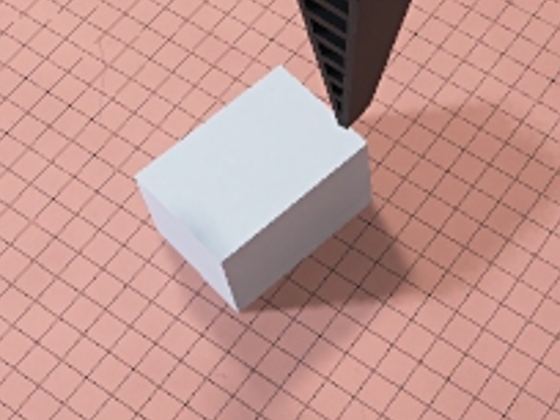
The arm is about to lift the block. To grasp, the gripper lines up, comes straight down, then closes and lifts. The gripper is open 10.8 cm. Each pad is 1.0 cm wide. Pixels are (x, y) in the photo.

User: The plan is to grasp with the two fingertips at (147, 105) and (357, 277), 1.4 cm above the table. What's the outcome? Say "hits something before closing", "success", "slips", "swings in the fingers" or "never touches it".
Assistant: success
